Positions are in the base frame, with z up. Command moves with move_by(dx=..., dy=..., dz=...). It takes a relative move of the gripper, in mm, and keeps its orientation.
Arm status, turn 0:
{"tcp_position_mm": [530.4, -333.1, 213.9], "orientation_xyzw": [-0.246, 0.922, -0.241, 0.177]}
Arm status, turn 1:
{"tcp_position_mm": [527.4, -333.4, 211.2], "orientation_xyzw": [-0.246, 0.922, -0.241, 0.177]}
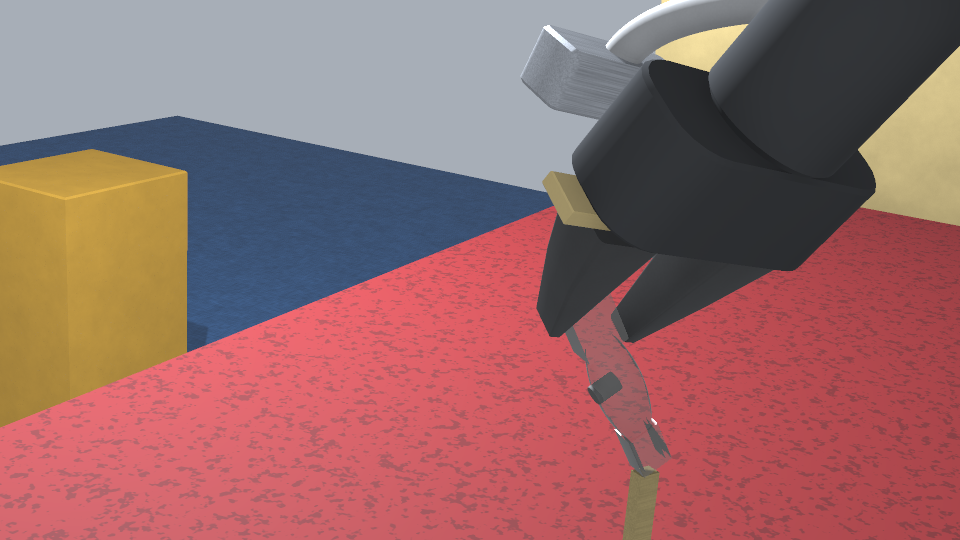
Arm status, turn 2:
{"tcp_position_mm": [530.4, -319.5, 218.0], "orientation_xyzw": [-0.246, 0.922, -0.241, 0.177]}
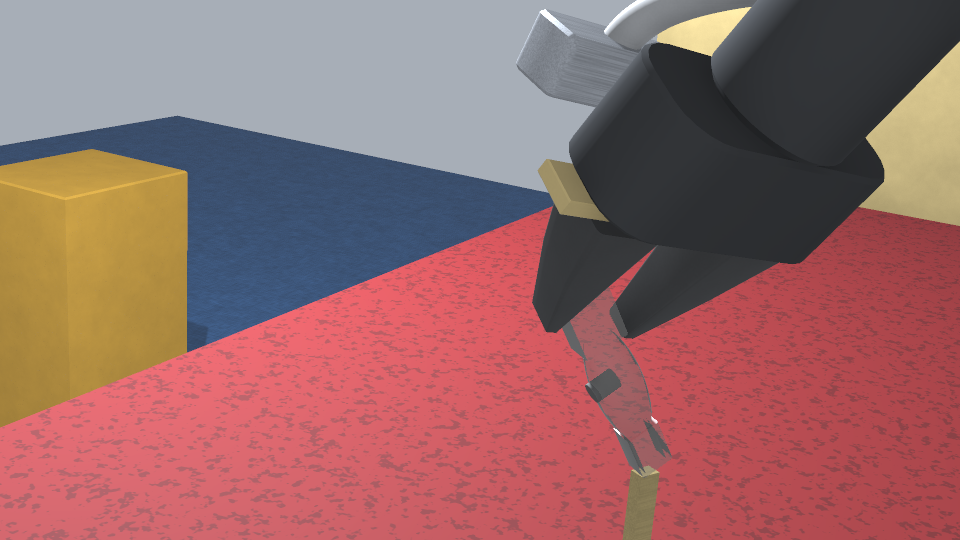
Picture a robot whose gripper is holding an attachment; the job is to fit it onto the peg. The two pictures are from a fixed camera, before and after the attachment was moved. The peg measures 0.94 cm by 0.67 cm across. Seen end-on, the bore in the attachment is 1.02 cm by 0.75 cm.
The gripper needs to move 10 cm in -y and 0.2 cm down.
move_by(dx=0.0, dy=-100.0, dz=-2.0)
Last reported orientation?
[-0.246, 0.922, -0.241, 0.177]
